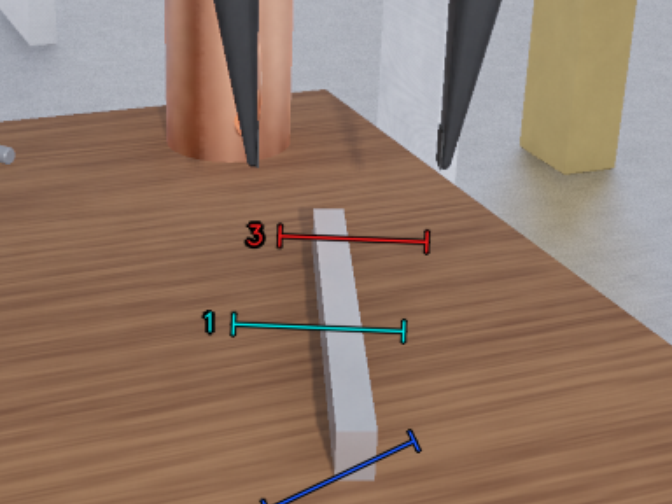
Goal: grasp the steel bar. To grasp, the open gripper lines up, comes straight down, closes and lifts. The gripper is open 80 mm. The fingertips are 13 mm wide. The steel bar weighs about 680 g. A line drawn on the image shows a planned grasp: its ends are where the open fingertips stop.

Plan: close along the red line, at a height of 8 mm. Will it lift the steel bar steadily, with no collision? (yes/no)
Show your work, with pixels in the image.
Open fingertips: (279, 236) and (426, 241)
Way in: clear.
The fingers overlap it by 15 mm from their tips.
Width at the pads: 15 mm
Once gripped, the pads press on it head-on.
Weight: about 680 g
Center of mass: (339, 324), 112 mm horizontally from the middle of where it's gripped
That's more twist than the pads can resist.
Answer: no
